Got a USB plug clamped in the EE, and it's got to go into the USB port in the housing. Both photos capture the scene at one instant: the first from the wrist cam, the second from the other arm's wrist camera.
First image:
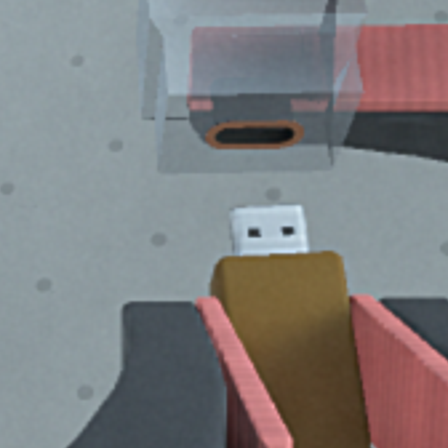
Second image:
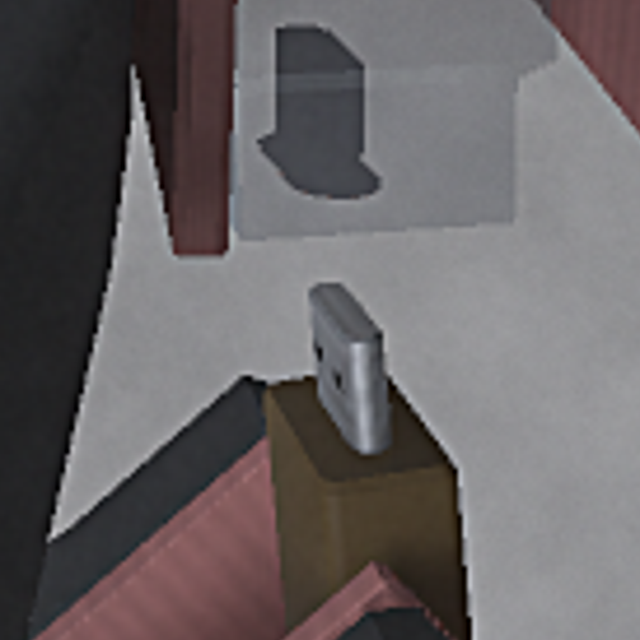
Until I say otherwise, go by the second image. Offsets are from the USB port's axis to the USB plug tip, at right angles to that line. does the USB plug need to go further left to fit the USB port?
yes

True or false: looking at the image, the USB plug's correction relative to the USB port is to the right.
False

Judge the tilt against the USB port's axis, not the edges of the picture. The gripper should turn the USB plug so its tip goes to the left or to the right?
So the tip goes to the right.

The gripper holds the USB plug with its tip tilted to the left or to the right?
The tip is tilted to the left.
